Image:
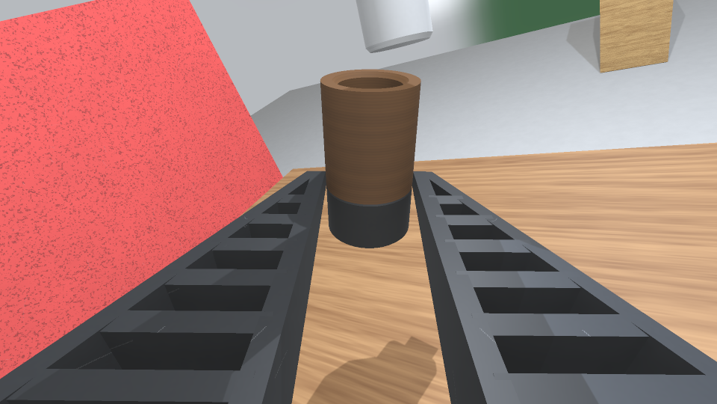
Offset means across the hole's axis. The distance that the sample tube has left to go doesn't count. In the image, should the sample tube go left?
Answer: Yes

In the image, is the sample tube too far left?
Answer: No

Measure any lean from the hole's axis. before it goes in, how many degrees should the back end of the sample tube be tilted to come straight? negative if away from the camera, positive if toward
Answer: +11.5°

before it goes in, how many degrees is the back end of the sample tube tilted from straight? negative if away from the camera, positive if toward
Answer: -11.5°

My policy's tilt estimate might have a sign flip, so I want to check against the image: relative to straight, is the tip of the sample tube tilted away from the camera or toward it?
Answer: The tip is tilted toward the camera.

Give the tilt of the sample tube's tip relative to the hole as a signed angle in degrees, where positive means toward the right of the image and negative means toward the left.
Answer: +13.5°

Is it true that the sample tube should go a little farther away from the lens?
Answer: Yes

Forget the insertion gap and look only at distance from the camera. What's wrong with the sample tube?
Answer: Too close to the camera.
